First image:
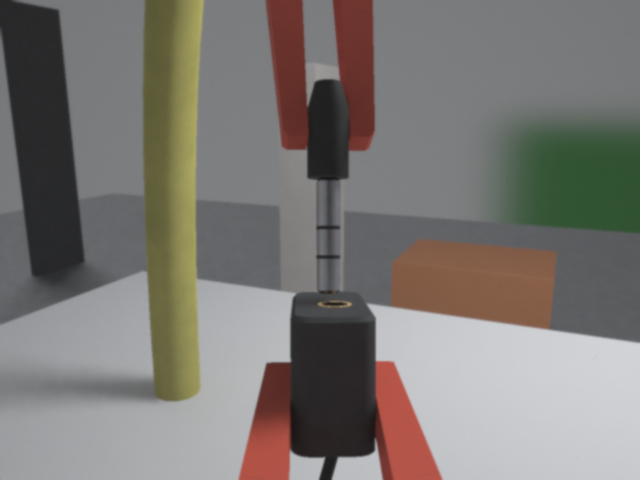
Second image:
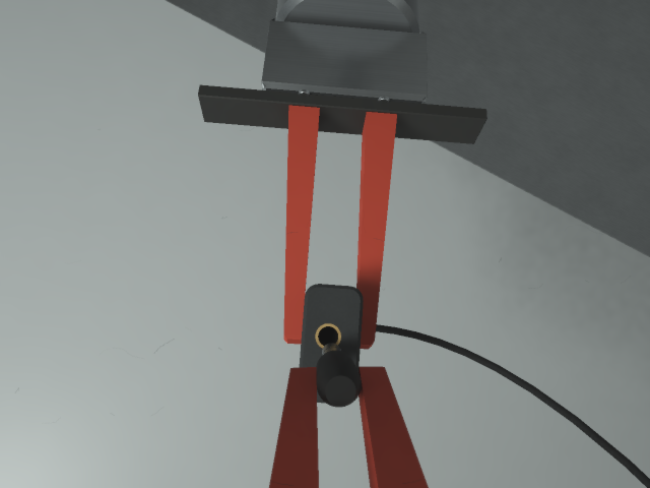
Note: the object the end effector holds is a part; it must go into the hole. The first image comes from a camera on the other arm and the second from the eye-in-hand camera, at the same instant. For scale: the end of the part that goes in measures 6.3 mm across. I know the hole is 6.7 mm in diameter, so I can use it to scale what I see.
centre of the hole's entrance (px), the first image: [334, 304]
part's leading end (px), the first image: [328, 293]
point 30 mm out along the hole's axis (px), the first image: [334, 184]
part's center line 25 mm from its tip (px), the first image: [328, 197]
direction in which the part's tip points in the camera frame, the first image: [0.00, 1.00, 0.00]
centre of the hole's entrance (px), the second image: [328, 336]
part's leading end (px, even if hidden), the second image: [331, 352]
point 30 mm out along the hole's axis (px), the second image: [332, 344]
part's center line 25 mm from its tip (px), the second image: [334, 366]
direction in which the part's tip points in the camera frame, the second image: [-0.03, 0.03, 1.00]
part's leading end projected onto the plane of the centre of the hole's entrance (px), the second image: [331, 351]
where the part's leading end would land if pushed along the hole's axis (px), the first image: [328, 301]
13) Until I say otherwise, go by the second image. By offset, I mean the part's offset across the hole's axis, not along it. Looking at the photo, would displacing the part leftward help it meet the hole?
Yes
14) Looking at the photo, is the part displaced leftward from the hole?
No
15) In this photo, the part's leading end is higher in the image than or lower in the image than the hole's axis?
lower
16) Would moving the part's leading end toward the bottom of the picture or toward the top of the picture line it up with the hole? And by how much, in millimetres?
up, 5 mm
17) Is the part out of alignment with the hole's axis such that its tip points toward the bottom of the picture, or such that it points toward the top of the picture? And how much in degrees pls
up, 4 deg
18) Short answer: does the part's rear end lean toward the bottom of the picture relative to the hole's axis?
yes
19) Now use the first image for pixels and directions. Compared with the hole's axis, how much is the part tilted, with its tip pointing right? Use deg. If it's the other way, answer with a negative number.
0
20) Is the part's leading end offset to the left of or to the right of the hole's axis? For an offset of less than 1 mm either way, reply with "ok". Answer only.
left
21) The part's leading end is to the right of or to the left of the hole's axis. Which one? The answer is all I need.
left
